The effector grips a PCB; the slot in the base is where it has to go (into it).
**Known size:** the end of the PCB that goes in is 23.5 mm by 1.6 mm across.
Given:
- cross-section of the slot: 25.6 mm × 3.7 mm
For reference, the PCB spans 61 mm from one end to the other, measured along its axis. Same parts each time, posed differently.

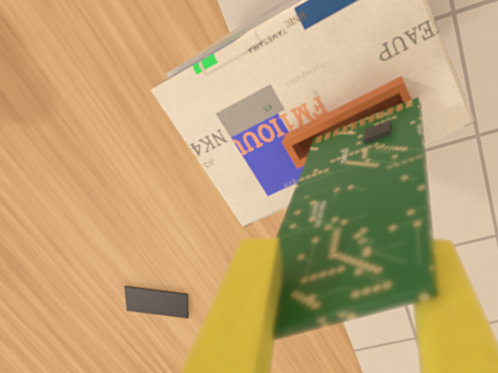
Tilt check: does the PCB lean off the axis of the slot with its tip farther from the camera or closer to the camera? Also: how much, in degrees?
3 degrees closer
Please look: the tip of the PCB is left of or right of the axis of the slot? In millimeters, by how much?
3.8 mm right
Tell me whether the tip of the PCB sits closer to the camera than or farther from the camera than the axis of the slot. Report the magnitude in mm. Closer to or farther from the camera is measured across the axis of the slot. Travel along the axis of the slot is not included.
1.8 mm closer
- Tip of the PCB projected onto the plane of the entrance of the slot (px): (366, 119)
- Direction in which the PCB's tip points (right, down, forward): [0.12, -0.53, 0.84]

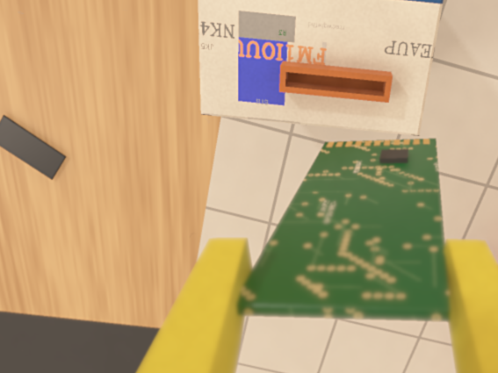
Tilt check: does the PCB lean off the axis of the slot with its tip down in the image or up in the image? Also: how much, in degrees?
1 degree down
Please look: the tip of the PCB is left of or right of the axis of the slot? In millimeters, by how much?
10.1 mm right
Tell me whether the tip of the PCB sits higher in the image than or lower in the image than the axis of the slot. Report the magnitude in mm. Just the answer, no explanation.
6.4 mm lower
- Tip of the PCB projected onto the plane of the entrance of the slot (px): (373, 109)
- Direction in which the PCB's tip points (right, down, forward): [0.16, -0.44, 0.88]

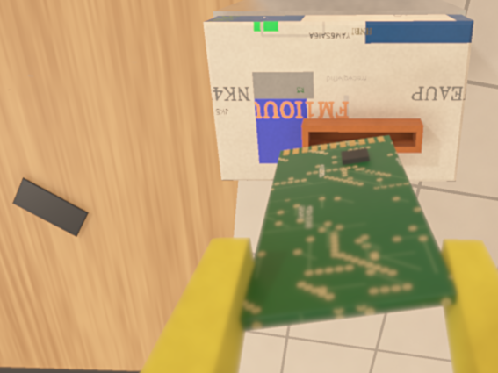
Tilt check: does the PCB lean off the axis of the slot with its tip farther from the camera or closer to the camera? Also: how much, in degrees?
2 degrees farther
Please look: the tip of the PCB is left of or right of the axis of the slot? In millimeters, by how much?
6.1 mm left
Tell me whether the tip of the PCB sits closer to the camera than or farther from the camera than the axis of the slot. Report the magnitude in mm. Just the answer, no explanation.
2.5 mm closer
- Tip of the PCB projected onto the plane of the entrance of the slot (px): (336, 129)
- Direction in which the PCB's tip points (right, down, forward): [-0.02, -0.43, 0.90]

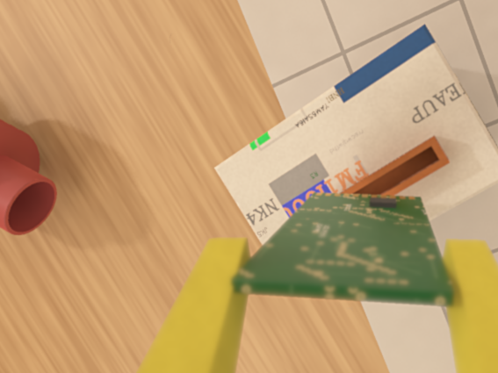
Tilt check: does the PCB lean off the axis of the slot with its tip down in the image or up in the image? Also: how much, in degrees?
1 degree up
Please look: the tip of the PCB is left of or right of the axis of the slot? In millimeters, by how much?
3.7 mm left
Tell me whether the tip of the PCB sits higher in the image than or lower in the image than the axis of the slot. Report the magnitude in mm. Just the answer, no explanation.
2.9 mm lower
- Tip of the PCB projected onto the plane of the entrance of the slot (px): (369, 195)
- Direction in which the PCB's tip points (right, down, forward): [0.11, -0.22, 0.97]

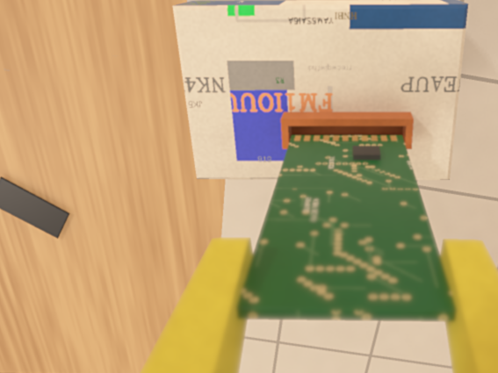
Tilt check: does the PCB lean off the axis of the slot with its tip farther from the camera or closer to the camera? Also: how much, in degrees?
0 degrees
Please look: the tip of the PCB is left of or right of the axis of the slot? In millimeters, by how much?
0.0 mm
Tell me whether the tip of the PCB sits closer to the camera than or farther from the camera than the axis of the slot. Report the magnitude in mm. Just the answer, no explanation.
0.0 mm
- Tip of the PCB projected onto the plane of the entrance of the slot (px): (346, 134)
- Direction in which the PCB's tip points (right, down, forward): [0.03, -0.46, 0.89]

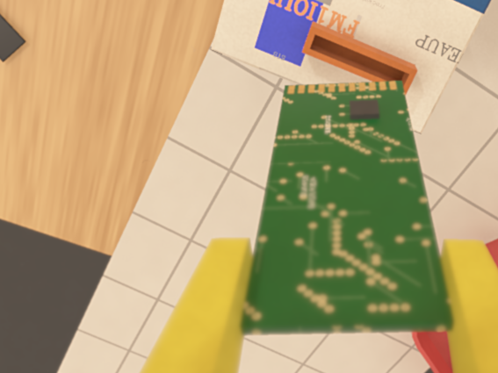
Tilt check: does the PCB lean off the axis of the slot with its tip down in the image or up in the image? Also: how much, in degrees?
9 degrees up
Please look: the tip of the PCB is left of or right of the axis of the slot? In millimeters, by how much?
4.1 mm left
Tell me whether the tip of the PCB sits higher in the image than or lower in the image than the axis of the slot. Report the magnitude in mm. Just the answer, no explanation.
2.0 mm higher
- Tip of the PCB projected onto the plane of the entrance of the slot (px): (343, 53)
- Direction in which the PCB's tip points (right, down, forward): [0.01, -0.65, 0.76]

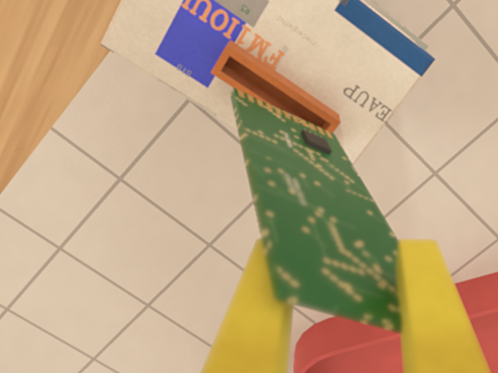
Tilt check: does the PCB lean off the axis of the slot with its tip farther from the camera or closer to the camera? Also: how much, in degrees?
2 degrees closer
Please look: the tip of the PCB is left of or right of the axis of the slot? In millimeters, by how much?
2.0 mm right
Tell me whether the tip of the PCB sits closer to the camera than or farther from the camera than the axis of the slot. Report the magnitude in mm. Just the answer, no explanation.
1.4 mm farther
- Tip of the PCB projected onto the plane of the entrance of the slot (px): (285, 106)
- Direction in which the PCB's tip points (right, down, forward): [-0.23, -0.54, 0.81]
